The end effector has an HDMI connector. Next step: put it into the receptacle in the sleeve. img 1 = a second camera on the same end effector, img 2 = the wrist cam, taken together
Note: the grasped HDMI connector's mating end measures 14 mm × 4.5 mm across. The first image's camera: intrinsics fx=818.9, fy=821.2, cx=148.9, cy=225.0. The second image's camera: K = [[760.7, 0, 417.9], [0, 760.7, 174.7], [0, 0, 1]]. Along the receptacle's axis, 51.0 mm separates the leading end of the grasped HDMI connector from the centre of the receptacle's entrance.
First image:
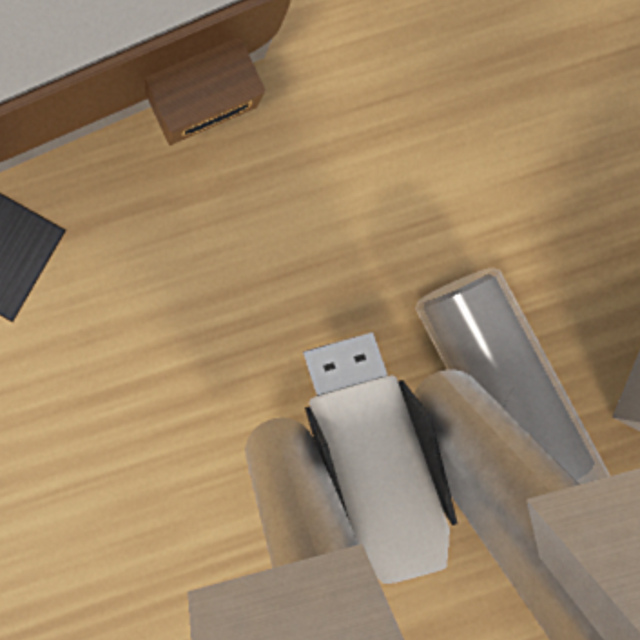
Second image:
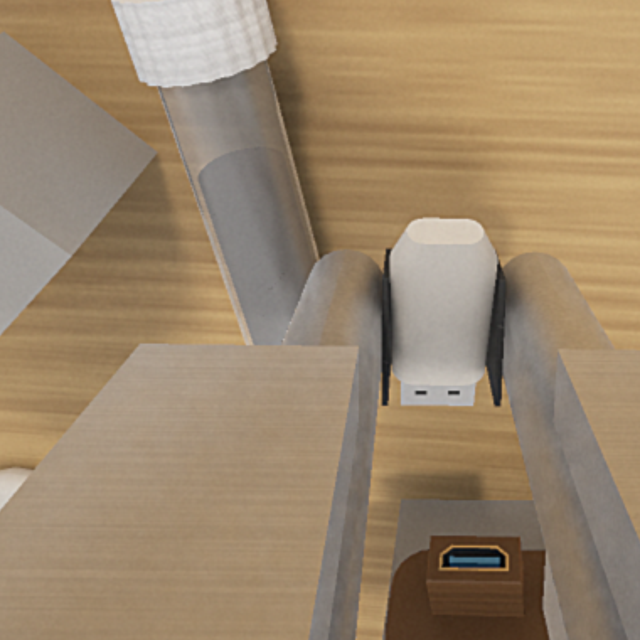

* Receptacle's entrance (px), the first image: [216, 119]
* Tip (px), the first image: [336, 342]
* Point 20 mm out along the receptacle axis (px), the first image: [257, 207]
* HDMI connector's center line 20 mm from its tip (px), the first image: [370, 443]
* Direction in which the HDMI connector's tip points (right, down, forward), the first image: [-0.26, -0.92, 0.28]
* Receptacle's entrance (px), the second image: [474, 557]
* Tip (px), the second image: [436, 396]
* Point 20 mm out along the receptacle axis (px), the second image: [466, 499]
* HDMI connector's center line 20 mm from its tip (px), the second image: [440, 329]
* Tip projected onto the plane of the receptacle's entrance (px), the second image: [461, 558]
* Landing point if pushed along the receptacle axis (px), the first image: [229, 114]

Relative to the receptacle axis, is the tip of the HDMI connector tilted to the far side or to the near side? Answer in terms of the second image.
Far side

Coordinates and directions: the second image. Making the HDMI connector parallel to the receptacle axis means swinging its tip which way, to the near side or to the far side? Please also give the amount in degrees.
11° to the near side

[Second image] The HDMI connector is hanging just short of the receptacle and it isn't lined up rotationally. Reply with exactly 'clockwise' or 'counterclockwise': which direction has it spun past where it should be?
counterclockwise

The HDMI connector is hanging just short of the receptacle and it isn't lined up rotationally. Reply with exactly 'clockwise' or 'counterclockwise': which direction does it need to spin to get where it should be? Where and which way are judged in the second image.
clockwise

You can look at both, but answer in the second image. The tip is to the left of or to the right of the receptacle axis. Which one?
Left

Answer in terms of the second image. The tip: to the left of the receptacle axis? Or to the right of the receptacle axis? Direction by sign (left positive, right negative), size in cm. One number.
0.29

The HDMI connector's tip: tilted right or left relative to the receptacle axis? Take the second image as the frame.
Left

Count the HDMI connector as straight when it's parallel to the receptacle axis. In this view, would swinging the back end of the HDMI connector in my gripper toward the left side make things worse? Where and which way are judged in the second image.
No

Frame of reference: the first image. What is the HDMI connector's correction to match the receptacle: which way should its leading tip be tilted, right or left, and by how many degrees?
Left, 7 degrees

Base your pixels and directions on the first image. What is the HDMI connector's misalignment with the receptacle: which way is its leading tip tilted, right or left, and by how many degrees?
Right, 7 degrees
